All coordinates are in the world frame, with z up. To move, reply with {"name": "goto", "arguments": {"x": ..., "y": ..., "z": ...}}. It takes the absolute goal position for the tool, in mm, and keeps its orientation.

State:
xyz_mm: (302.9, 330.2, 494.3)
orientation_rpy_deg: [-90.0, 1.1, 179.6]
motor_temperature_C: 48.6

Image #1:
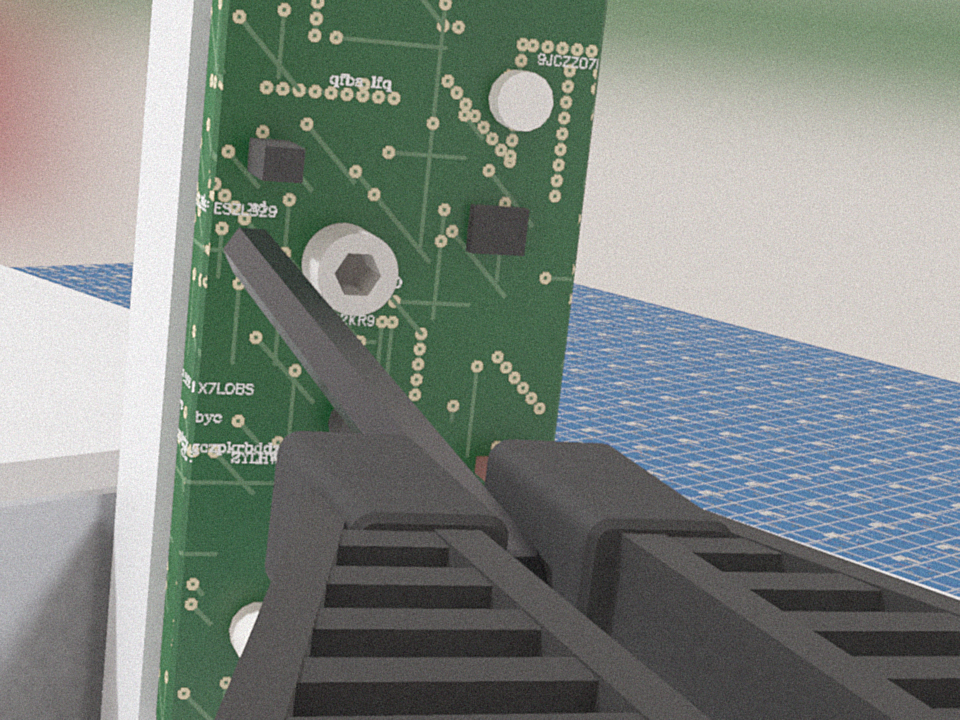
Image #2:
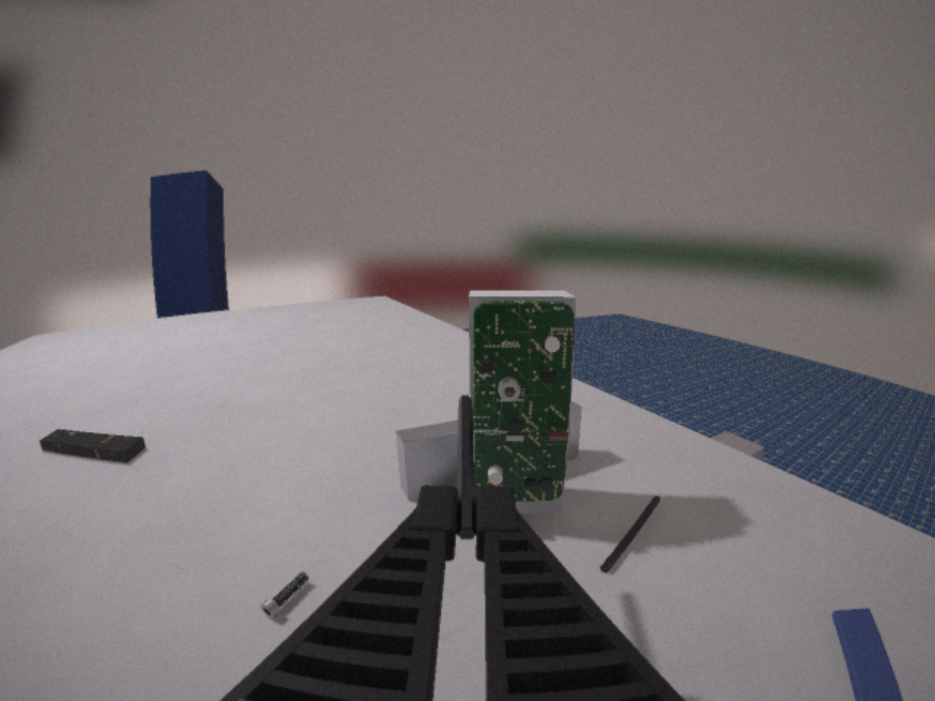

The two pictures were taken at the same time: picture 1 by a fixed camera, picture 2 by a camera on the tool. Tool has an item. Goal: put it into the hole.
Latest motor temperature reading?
48.6 C
